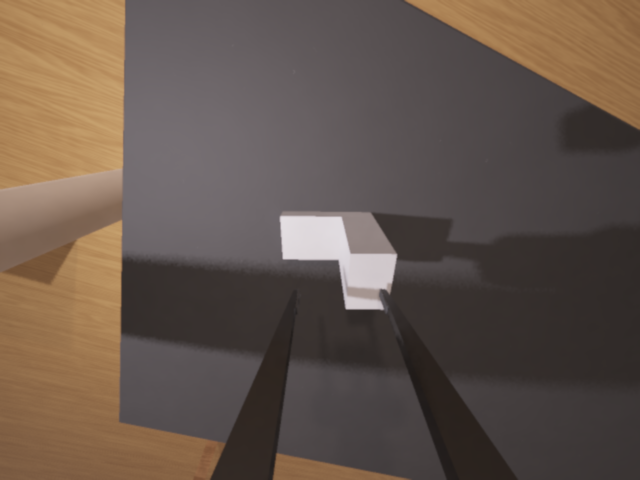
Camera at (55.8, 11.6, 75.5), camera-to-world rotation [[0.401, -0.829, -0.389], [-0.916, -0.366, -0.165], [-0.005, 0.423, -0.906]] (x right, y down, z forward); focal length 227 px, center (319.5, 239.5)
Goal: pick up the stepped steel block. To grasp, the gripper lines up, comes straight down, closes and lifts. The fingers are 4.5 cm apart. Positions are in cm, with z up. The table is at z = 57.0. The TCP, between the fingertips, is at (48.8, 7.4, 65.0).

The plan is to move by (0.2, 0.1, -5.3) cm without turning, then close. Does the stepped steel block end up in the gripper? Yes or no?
No

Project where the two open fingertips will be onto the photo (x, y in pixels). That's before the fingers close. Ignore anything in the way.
(306, 246) and (364, 246)

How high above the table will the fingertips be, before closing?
2.7 cm

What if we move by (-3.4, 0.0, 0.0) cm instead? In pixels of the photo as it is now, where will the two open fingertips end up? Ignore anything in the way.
(280, 331) and (351, 331)
